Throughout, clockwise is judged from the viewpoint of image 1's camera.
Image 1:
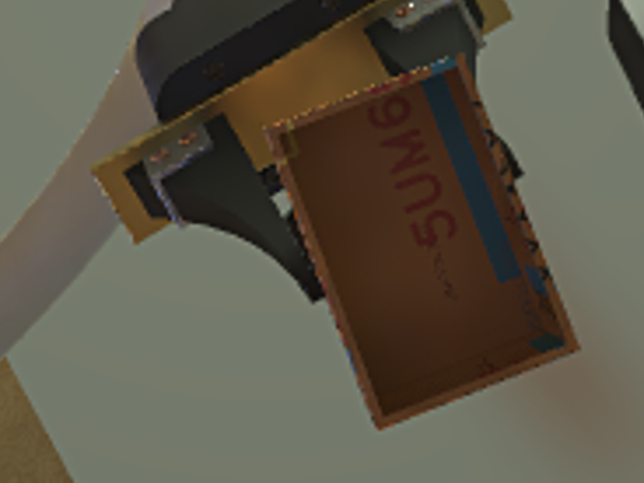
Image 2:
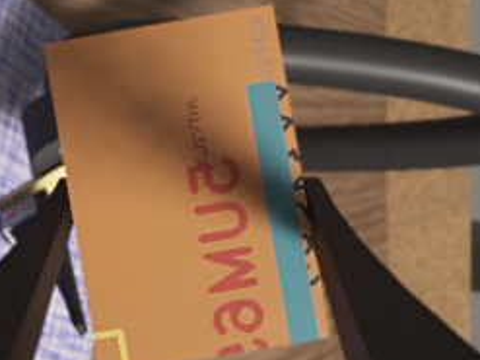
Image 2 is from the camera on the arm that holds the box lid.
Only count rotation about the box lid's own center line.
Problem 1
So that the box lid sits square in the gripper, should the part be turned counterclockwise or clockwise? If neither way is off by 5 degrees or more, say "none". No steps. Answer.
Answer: Counterclockwise
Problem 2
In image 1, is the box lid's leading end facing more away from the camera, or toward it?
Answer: Toward
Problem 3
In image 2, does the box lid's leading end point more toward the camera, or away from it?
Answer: Away
